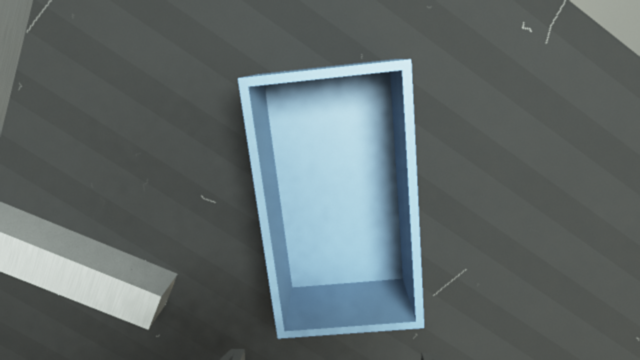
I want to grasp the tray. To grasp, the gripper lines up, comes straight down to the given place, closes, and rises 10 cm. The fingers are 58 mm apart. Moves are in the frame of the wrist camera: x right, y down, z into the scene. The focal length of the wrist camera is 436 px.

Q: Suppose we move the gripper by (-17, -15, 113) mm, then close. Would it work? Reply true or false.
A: true

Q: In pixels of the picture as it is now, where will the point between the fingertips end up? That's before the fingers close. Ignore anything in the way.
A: (297, 255)

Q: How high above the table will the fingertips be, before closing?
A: 14 mm

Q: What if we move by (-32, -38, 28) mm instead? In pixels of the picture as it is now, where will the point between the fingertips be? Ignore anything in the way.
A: (250, 232)
